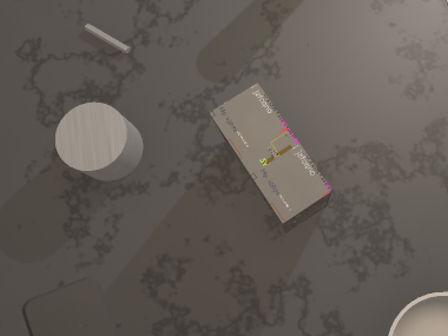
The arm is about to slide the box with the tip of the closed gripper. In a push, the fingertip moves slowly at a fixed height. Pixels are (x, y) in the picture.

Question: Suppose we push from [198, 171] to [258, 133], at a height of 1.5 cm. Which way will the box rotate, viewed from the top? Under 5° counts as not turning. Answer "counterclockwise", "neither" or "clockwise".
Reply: clockwise
